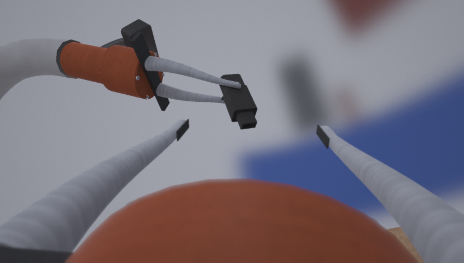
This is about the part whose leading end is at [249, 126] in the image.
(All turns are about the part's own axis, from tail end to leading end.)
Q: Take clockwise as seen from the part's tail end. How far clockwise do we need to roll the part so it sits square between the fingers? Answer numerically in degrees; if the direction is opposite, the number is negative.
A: 13
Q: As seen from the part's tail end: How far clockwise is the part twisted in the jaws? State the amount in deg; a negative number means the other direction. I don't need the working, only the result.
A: -13
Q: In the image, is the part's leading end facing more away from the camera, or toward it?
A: toward
